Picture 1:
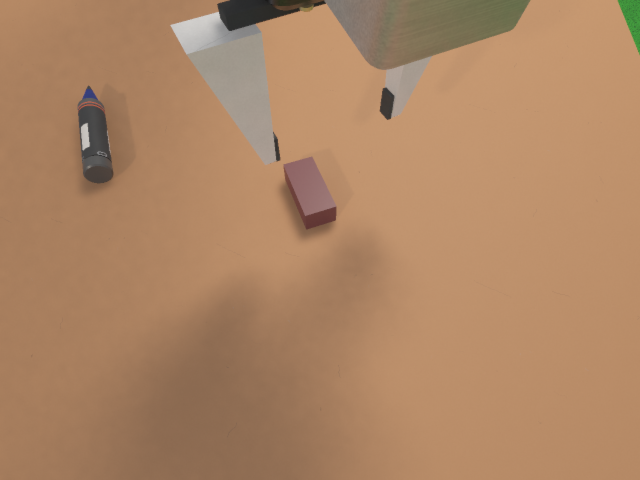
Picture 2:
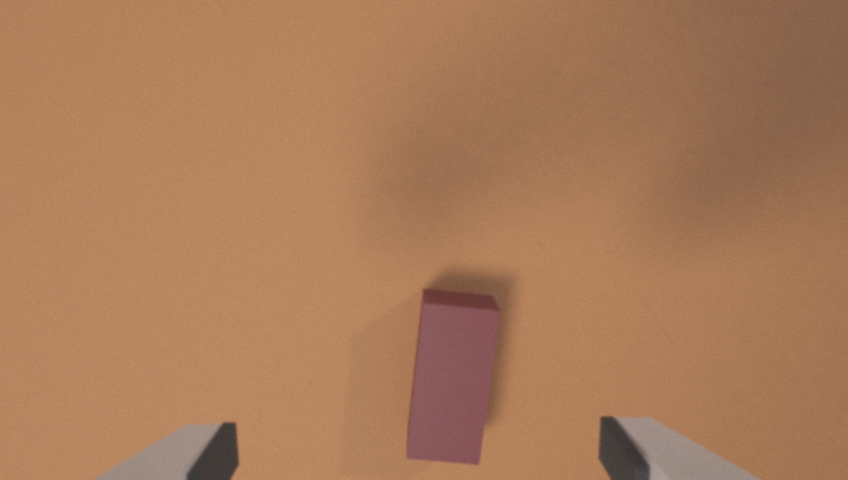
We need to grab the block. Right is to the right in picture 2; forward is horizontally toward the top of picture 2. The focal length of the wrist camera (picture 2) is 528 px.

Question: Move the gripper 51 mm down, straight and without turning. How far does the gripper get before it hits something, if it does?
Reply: All the way

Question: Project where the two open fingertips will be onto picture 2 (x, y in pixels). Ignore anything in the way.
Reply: [301, 338] and [534, 335]

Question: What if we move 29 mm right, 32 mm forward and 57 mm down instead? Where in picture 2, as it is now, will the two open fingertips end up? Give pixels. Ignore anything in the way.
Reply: [409, 216] and [639, 214]

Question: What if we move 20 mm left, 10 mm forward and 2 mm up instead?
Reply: [111, 395] and [488, 390]

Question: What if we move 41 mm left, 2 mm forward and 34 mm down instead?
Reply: [110, 358] and [377, 354]

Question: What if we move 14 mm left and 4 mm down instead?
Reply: [167, 432] and [515, 427]

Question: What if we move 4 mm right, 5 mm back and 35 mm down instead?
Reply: [306, 381] and [565, 377]

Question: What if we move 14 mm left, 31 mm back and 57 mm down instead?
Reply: [262, 432] and [478, 428]
